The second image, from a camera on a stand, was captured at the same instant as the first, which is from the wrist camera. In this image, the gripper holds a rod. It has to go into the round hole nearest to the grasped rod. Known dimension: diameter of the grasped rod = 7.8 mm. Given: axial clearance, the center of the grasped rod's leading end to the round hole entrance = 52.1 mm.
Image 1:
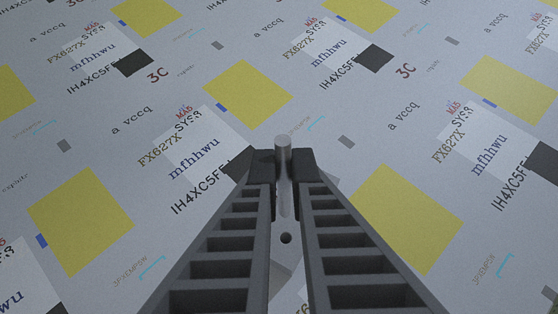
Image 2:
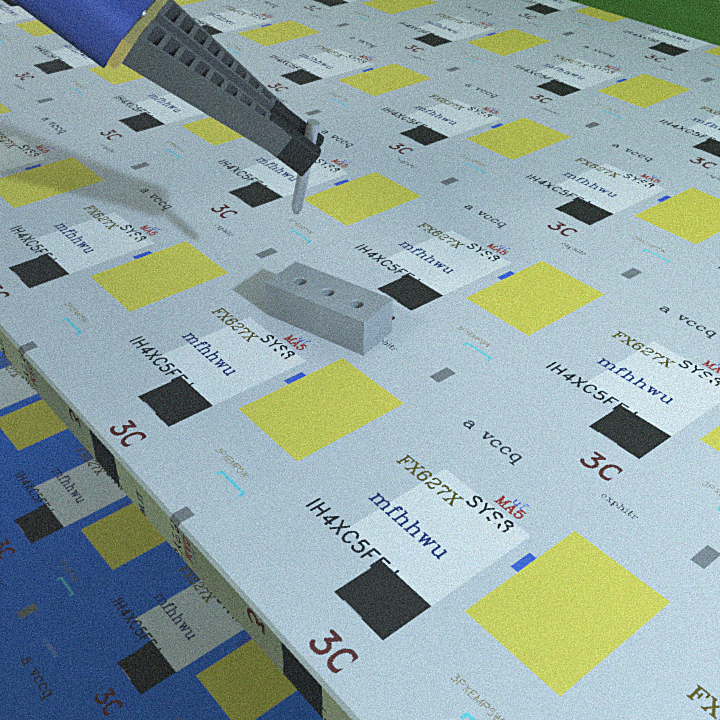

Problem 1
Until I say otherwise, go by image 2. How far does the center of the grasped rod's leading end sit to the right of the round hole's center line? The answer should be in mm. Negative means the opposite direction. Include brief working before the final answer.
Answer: Leading end at (295, 212), round hole at (299, 281)
Gap along the axis ≈ 52.1 mm
Pushed straight in, it lands at (298, 280)
Its miss has a component of 1.4 px to the left
Scale that way ≈ 1.47 px/mm
Offset = 1.4 / 1.47 = 1.0 mm
Answer: -1.0

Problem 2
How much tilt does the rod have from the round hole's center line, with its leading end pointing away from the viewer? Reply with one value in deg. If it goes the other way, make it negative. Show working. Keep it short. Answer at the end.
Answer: Leading end at (295, 212)
50 mm back along its center line: (309, 142)
If it were straight, that would be at (293, 140)
The difference has a component of 0.8 px toward the viewer
At about 0.68 px/mm, that's 0.8 / 0.68 = 1.2 mm
Its top leans asin(1.2 / 50) = 1° that way, so its leading end points away from the viewer
Answer: 1

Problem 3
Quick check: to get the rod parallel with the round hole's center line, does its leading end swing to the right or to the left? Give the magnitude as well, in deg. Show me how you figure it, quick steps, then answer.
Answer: Leading end at (295, 212)
50 mm back along its center line: (309, 142)
If it were straight, that would be at (293, 140)
The difference has a component of 16.2 px to the right
At about 1.62 px/mm, that's 16.2 / 1.62 = 10.0 mm
Its top leans asin(10.0 / 50) = 12° that way, so its leading end points to the left
Answer: right, 12 degrees

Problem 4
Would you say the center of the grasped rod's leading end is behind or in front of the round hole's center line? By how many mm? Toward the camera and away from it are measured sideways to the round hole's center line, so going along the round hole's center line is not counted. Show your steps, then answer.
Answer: Image 2: leading end at (295, 212), round hole at (299, 281)
Image 1: leading end at (285, 215), round hole at (285, 237)
Let g be the gap along the axis, d the offset away from image 2's camera, and s the offset to the right in image 2
s ≈ -0.9 mm
In image 2 it looks 44.1 mm out along the axis: 0.84 g + 0.54 d = 44.1
In image 1 it looks 0.0 mm across the axis (right is positive): -0.99 d - 0.16 s = 0.0
Solving: g = 52.4 mm, d = 0.1 mm
Answer: behind, 0.1 mm
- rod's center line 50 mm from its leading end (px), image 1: (283, 160)
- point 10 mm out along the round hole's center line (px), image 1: (285, 234)
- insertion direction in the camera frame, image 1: [0.02, 0.50, 0.87]
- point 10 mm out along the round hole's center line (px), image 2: (299, 268)
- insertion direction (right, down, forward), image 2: [-0.01, 0.80, 0.60]
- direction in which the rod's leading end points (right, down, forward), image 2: [-0.21, 0.77, 0.60]
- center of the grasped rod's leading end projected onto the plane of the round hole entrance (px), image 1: (285, 239)

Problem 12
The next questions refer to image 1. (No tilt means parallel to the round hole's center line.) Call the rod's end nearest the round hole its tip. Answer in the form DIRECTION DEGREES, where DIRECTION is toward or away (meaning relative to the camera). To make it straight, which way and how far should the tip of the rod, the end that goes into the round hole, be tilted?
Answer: away 12

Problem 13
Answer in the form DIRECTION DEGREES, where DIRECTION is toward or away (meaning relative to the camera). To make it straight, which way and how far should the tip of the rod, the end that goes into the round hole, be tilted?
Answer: away 12
